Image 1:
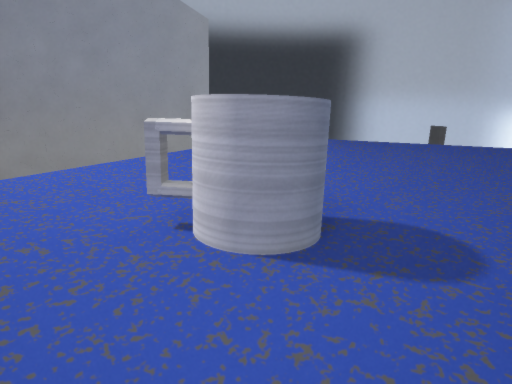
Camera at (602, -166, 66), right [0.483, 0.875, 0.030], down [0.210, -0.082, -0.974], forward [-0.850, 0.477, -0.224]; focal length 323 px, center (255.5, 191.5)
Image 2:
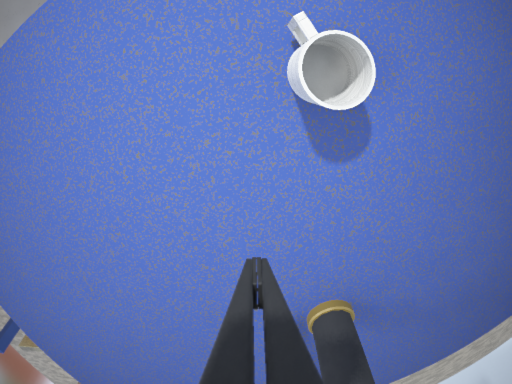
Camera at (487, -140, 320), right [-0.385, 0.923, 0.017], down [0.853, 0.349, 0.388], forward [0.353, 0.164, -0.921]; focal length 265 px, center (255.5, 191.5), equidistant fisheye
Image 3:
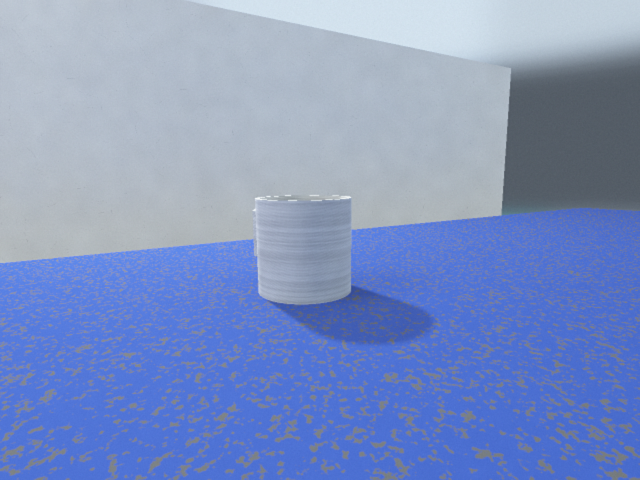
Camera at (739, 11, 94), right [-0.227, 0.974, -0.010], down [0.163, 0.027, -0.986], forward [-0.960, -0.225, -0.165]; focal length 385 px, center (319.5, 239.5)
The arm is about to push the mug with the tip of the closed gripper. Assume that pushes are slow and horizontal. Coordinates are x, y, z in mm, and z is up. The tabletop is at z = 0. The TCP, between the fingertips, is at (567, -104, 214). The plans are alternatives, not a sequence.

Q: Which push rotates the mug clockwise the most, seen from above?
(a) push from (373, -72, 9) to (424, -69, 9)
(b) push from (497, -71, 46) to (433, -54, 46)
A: (a)

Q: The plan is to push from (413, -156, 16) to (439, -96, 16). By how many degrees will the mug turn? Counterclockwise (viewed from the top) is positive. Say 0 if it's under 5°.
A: 11

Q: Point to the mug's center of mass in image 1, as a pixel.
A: (248, 176)

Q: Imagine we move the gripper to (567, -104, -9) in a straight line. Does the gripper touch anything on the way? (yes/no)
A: yes

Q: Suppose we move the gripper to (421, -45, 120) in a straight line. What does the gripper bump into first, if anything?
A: Nothing

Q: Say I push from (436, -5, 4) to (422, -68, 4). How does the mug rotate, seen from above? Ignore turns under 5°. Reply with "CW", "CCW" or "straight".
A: CCW

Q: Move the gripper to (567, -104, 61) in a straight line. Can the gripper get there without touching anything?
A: Yes.

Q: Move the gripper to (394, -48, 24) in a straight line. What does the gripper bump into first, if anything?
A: The mug

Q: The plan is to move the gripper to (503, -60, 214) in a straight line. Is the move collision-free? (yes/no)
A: yes

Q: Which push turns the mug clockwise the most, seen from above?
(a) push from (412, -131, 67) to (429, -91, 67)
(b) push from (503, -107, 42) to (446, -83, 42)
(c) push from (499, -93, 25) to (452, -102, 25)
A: (c)
